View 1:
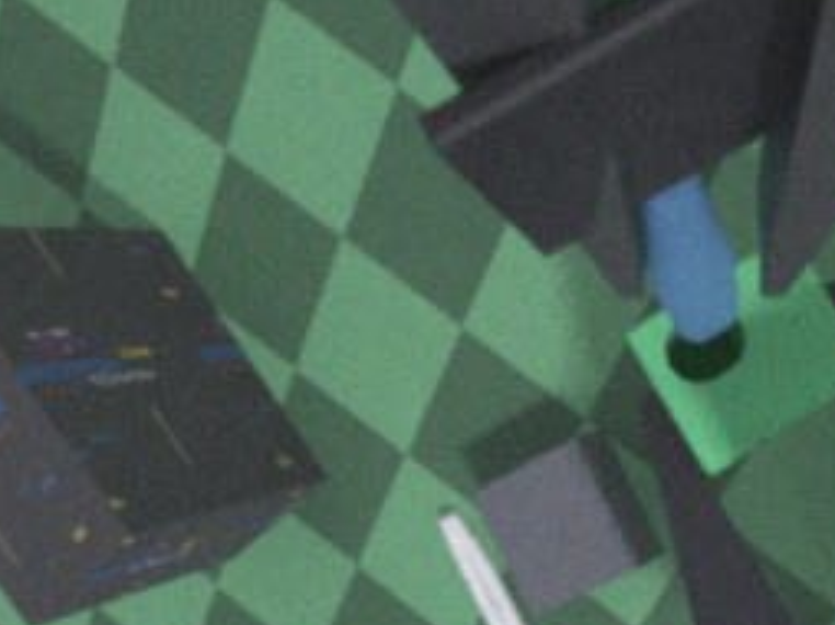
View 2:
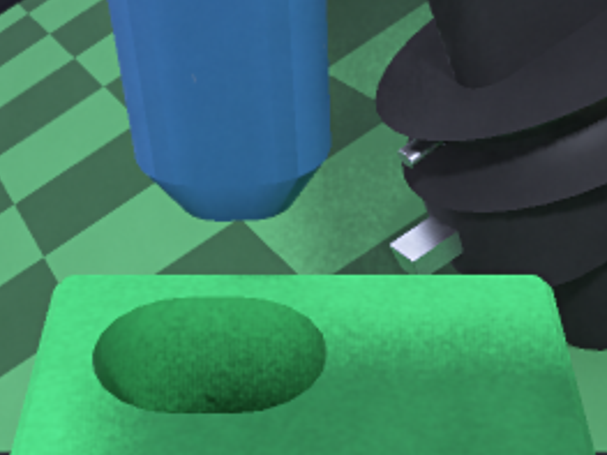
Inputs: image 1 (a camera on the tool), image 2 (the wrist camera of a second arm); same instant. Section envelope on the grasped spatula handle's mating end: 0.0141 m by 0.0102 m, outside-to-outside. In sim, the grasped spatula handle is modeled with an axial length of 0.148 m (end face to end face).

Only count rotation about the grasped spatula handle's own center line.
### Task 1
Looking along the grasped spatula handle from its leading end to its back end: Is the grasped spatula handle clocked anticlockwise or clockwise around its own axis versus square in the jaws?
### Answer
Clockwise
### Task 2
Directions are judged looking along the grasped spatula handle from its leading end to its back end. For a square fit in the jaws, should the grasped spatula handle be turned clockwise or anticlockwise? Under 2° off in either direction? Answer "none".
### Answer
Anticlockwise
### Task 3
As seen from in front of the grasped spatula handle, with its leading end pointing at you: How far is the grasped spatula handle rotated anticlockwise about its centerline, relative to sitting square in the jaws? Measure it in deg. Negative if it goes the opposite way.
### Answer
-27
